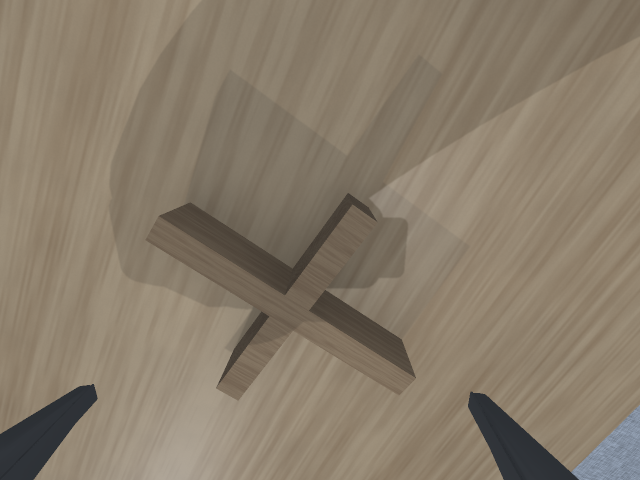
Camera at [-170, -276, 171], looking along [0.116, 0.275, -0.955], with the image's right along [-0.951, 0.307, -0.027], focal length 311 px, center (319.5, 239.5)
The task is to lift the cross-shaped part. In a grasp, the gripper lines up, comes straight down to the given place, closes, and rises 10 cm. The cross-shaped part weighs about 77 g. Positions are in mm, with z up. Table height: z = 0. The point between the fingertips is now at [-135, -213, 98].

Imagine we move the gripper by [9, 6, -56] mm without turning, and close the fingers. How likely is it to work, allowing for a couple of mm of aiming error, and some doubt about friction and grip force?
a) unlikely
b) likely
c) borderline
a
